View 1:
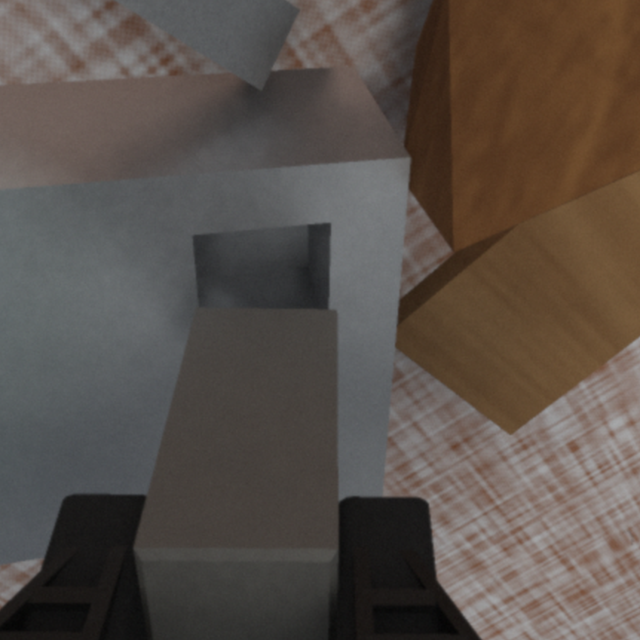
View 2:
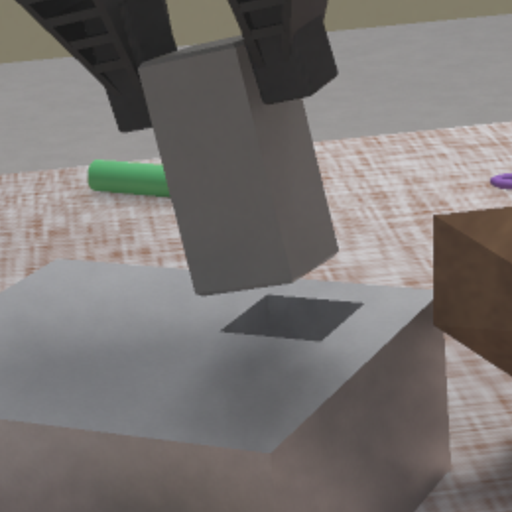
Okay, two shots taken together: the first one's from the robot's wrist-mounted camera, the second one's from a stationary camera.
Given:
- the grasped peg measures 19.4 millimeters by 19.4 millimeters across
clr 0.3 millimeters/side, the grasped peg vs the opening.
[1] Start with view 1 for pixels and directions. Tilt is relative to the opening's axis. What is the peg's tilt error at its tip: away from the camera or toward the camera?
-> The tip is off by 5.3° away from the camera.
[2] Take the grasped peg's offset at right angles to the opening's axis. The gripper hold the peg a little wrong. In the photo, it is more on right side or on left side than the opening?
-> Left side
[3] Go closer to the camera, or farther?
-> Closer.
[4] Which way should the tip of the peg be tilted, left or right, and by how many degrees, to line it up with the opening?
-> Left, 11.5 degrees
